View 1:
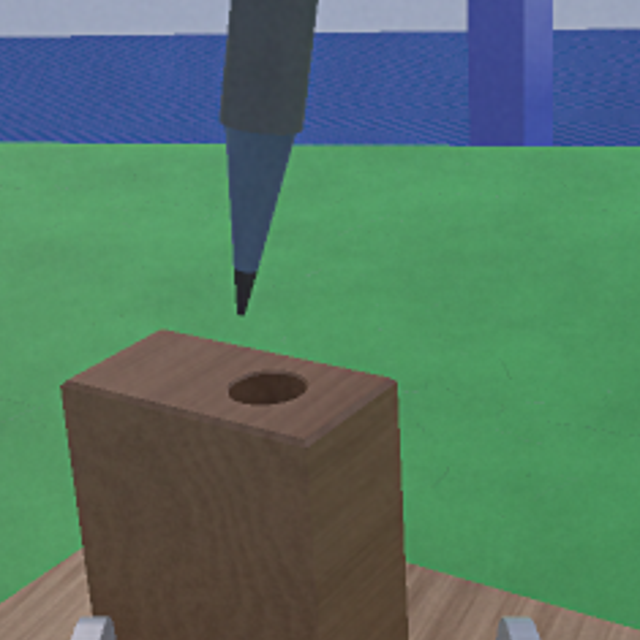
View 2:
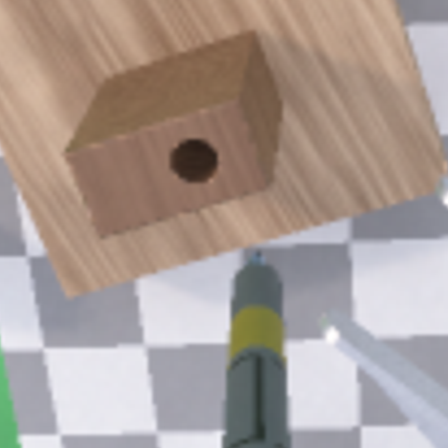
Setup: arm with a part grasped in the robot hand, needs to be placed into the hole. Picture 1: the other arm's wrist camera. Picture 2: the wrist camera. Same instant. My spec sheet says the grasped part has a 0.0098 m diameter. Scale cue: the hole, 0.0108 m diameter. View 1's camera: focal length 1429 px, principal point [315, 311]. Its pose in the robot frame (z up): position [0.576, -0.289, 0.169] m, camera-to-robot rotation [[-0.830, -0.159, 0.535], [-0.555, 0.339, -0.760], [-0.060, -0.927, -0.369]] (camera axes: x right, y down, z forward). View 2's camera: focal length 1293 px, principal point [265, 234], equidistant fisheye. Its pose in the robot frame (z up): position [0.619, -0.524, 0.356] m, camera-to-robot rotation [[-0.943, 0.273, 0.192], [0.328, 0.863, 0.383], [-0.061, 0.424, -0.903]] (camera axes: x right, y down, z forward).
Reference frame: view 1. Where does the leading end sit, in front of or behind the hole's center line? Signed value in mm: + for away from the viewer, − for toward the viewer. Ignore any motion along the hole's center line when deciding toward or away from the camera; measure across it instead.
-20.0
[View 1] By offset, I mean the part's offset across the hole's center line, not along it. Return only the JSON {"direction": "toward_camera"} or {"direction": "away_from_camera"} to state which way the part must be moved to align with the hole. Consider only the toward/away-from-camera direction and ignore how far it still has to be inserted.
{"direction": "away_from_camera"}
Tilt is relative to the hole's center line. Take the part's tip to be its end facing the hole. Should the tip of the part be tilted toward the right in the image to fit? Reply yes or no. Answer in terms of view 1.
yes
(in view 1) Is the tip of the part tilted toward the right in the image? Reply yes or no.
no
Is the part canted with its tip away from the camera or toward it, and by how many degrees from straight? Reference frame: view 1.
Tip toward the camera, 2°
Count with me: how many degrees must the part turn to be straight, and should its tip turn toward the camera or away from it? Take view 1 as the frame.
2 degrees, away from the camera.
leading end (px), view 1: [241, 314]
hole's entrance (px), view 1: [267, 387]
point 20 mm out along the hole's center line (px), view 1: [256, 251]
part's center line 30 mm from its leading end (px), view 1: [267, 67]
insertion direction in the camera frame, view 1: [0.06, 0.93, 0.37]
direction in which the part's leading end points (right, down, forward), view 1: [-0.12, 0.94, 0.32]
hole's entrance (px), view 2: [194, 162]
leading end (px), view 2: [257, 253]
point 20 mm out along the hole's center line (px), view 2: [184, 197]
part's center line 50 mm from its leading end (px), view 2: [257, 331]
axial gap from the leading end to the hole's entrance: 19.1 mm
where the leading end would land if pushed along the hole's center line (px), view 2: [262, 216]
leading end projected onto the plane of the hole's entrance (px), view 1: [253, 454]
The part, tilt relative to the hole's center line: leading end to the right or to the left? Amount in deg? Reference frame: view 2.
left, 2 degrees
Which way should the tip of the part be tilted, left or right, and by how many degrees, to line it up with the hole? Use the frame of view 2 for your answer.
Right, 2 degrees
